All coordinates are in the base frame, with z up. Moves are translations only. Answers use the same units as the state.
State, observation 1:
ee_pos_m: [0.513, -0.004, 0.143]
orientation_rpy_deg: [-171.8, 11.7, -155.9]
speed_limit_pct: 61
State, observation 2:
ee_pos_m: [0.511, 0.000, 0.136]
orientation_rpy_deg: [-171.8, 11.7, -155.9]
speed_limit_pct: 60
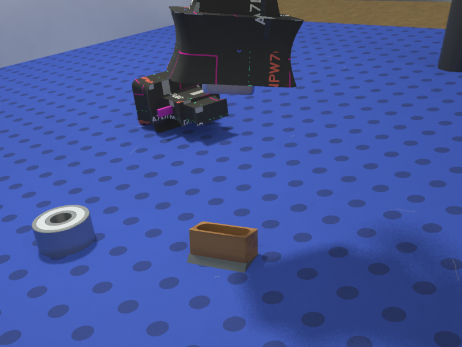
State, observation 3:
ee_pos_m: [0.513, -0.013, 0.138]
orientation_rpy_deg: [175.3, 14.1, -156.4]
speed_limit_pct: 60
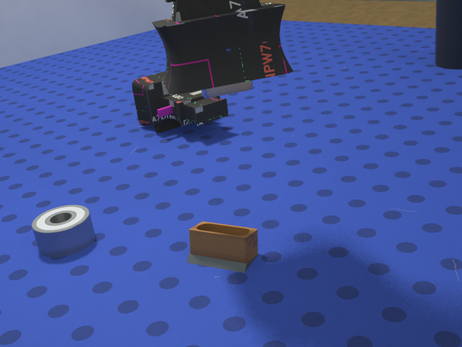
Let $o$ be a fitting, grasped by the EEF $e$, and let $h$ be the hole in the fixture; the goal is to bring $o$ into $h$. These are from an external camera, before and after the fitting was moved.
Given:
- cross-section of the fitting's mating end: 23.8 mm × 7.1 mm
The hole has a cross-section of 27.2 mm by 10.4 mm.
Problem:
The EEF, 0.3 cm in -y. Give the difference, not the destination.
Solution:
[0.000, -0.003, 0.000]

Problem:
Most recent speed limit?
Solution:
60%

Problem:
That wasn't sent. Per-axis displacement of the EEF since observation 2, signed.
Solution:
[0.002, -0.013, 0.002]
